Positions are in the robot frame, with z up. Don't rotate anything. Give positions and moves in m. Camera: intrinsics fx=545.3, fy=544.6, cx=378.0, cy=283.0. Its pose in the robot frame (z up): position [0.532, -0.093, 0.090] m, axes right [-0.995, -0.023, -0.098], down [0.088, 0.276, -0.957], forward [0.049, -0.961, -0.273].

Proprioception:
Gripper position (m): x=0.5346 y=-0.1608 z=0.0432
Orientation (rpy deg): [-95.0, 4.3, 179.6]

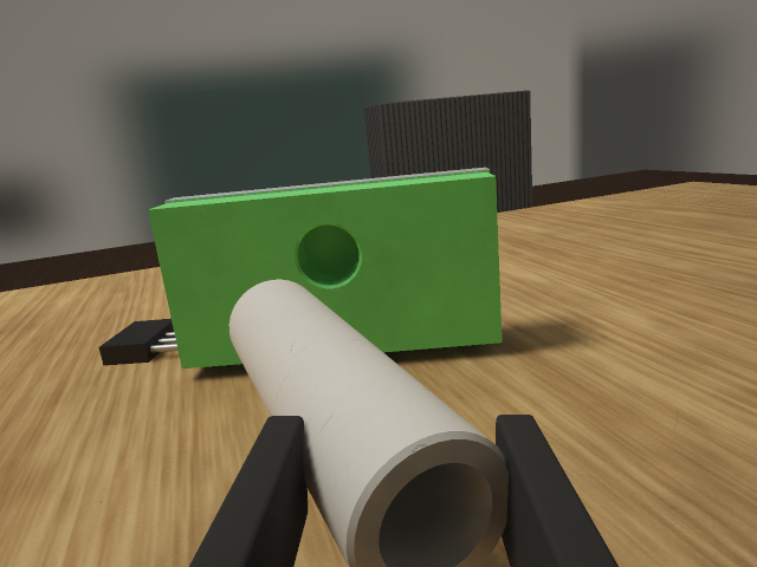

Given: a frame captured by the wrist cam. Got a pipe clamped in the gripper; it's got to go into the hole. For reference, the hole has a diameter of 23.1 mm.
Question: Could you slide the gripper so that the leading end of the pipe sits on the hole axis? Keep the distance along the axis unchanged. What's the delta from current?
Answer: x=-0.0050 y=0.0000 z=0.0003
